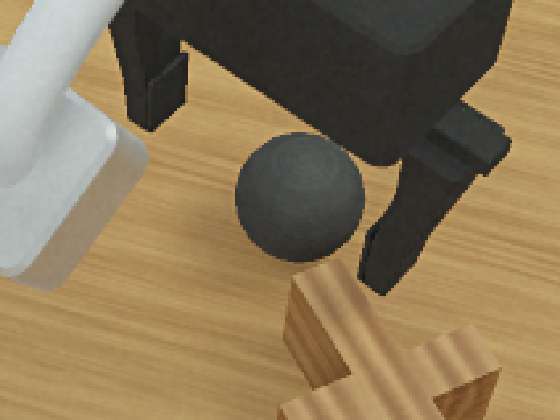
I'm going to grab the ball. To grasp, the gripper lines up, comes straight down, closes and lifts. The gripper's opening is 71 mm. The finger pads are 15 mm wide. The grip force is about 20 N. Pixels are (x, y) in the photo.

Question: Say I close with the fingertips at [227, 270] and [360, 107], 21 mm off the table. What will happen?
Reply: It's held firmly, and lifts cleanly.
